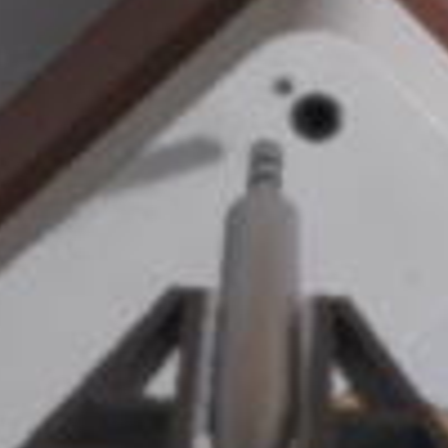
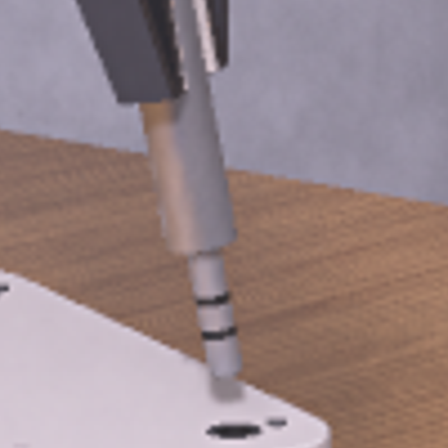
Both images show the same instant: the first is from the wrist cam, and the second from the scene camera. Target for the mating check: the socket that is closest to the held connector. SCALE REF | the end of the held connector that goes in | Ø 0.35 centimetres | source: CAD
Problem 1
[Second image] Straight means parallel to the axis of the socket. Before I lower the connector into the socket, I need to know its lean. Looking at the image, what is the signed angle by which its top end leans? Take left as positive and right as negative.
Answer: 9.0°
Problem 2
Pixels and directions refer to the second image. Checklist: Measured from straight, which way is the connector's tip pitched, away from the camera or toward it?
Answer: The tip is pitched 1.8° away from the camera.
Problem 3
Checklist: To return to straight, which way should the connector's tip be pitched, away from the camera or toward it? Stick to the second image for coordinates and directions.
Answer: The tip should be pitched 1.8° toward the camera.
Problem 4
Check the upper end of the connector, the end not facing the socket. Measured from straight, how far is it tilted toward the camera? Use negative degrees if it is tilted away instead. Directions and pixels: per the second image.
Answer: 1.8°
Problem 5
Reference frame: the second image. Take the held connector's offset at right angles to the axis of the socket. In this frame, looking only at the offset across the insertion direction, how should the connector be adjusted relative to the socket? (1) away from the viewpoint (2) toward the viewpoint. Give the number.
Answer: 2
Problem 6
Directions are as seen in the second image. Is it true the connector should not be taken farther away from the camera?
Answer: Yes
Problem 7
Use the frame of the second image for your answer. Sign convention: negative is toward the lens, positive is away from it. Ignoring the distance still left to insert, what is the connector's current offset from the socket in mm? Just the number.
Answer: 5
